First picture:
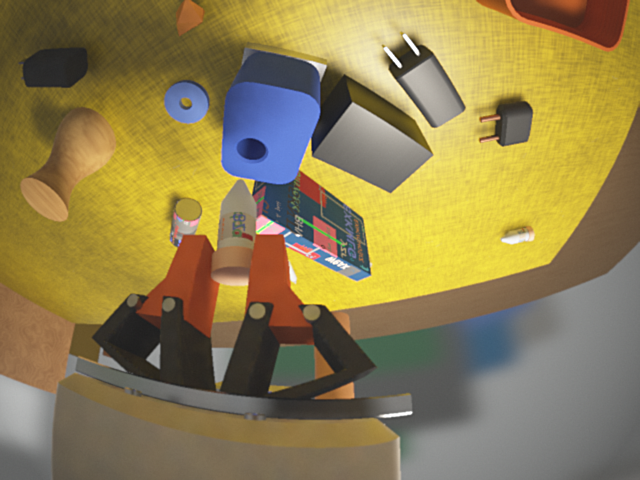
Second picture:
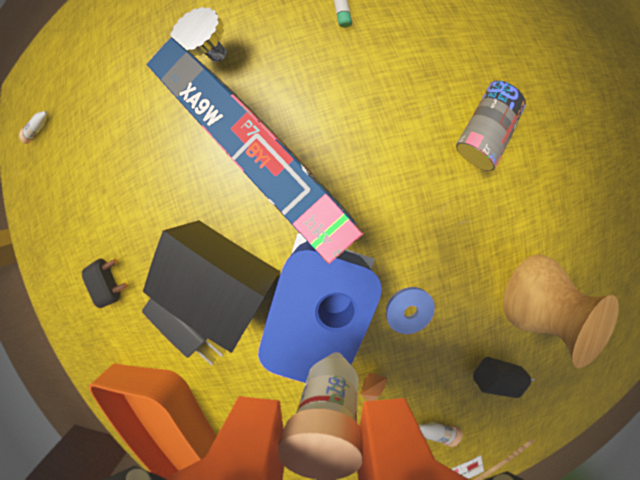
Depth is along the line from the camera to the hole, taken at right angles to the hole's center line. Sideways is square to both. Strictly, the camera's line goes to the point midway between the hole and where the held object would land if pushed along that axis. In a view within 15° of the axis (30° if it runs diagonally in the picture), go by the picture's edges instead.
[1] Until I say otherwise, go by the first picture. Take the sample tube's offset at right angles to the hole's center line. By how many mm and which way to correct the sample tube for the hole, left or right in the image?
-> 1.4 mm right
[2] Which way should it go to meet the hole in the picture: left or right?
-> Right
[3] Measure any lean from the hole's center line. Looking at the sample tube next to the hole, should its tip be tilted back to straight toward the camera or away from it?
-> Its tip should be tilted back toward the camera.
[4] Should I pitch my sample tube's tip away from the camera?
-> No.
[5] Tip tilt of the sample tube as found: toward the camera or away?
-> As found, the tip is tilted 3° away from the camera.
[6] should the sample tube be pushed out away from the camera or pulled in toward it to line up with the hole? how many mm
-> pushed out away from the camera, 6.2 mm
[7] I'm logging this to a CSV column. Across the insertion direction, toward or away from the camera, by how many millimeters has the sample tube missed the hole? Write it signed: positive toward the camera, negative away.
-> 6.2
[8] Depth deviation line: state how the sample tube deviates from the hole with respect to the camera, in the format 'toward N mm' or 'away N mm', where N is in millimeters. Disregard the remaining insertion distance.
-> toward 6.2 mm
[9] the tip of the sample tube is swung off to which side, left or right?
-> left
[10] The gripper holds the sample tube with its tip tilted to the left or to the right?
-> The tip is tilted to the left.
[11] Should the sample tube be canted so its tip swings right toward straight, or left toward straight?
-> Right
